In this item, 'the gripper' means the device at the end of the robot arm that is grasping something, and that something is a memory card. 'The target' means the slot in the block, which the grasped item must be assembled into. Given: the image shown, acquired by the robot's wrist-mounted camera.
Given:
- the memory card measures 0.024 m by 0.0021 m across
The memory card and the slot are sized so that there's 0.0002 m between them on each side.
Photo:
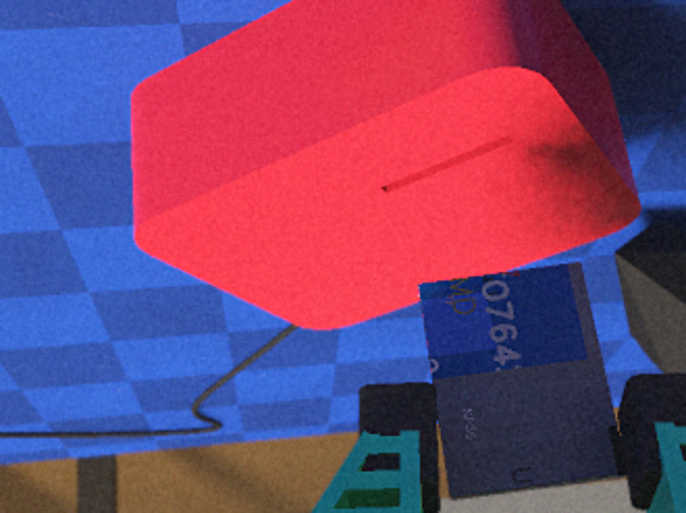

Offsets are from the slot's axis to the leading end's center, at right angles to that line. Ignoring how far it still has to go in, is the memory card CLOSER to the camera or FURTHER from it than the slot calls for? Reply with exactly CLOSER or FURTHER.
CLOSER

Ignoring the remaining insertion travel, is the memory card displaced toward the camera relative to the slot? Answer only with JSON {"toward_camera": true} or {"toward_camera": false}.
{"toward_camera": true}

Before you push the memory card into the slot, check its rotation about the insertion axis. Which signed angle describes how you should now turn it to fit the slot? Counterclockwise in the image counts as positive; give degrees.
+27°

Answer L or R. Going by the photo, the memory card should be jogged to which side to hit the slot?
L

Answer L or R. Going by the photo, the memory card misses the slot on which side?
R
